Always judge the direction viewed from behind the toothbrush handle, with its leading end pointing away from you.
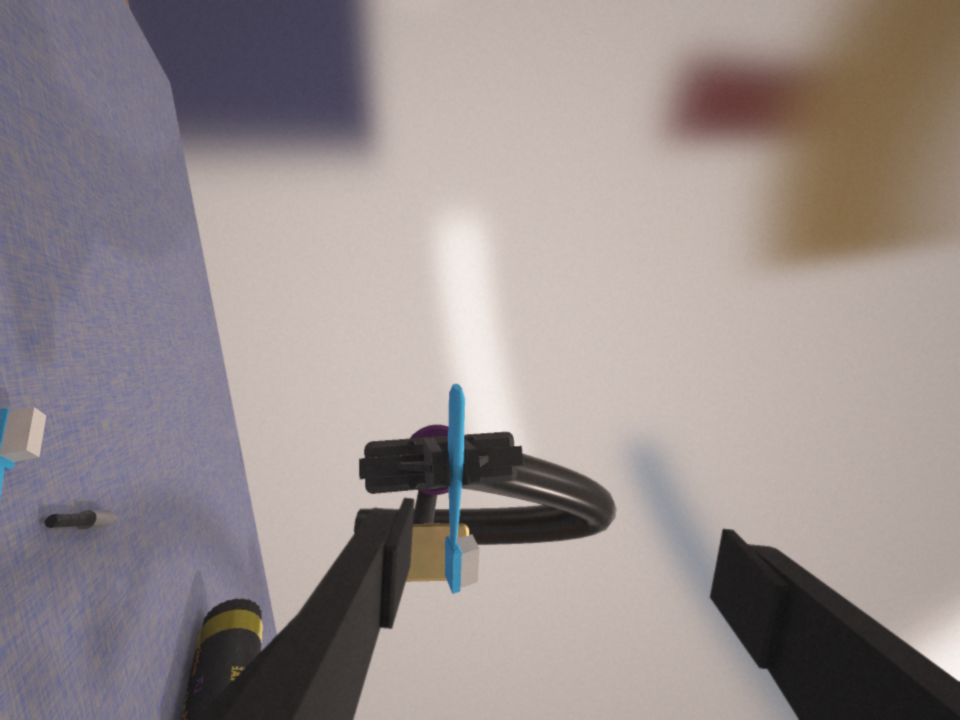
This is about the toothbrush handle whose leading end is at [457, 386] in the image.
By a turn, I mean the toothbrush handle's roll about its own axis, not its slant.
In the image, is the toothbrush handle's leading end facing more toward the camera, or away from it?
toward
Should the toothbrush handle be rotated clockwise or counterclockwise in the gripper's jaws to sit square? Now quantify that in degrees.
counterclockwise, 13°
